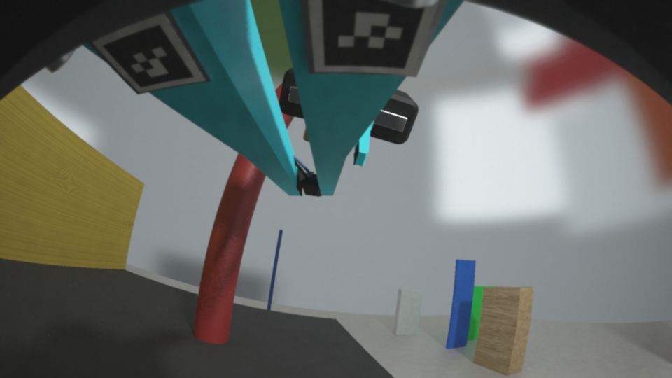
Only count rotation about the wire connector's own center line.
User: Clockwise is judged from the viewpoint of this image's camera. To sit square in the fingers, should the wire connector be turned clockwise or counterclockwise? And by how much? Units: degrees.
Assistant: 8° counterclockwise

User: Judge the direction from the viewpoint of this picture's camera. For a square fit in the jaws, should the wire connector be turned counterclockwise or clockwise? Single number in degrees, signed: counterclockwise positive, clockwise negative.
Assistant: 8

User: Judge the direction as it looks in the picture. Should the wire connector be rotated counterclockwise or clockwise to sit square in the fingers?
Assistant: counterclockwise

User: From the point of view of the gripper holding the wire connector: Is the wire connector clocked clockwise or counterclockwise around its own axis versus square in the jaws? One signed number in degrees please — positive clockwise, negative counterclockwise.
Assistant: 8

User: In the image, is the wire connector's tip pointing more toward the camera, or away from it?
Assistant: away
